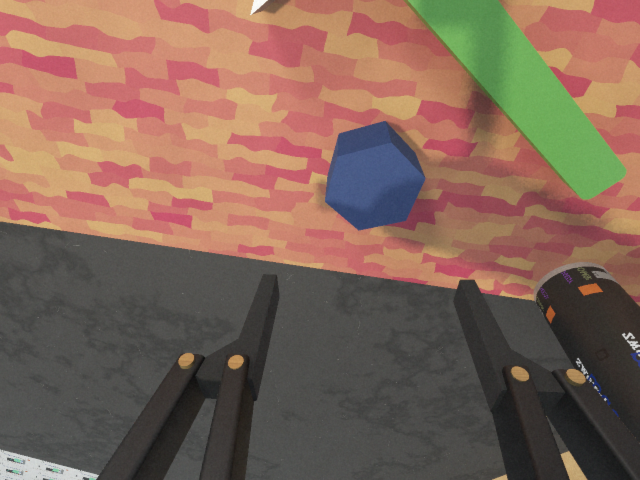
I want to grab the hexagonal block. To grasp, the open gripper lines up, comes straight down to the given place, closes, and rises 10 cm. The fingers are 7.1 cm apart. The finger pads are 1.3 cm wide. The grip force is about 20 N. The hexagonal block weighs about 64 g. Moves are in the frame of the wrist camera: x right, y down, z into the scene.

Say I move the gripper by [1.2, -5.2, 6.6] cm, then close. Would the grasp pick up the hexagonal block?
Yes

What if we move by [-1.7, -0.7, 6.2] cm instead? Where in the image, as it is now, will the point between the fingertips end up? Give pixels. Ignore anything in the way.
[322, 261]

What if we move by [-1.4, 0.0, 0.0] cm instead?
[331, 288]

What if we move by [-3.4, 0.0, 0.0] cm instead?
[282, 288]

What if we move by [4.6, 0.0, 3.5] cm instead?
[448, 278]

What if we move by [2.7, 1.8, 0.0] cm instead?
[433, 332]

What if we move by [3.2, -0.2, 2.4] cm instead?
[427, 277]

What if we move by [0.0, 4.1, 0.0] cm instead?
[365, 391]

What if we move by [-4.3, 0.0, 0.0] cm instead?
[258, 288]
